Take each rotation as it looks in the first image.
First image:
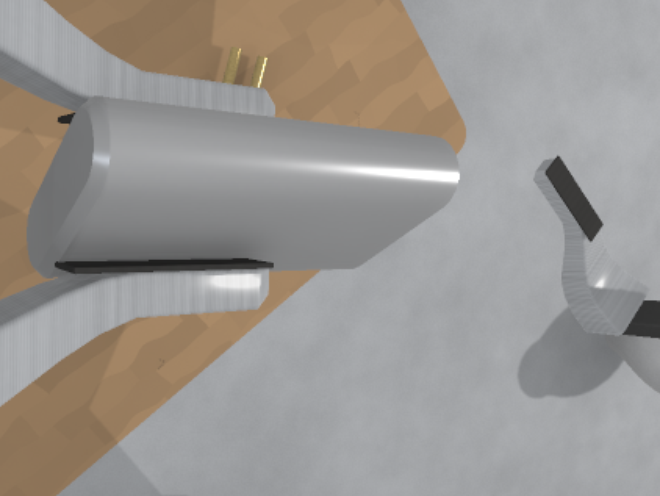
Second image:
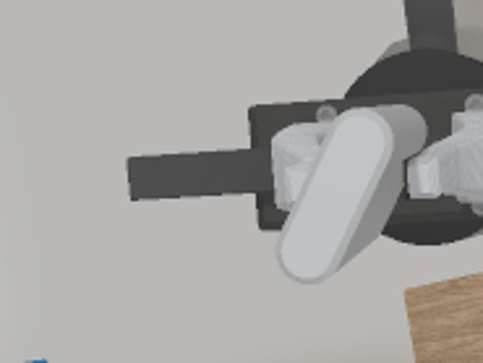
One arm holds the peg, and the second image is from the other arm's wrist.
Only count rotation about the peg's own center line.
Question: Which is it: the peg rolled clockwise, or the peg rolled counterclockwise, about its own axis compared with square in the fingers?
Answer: counterclockwise
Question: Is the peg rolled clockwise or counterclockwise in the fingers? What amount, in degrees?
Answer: counterclockwise, 30 degrees
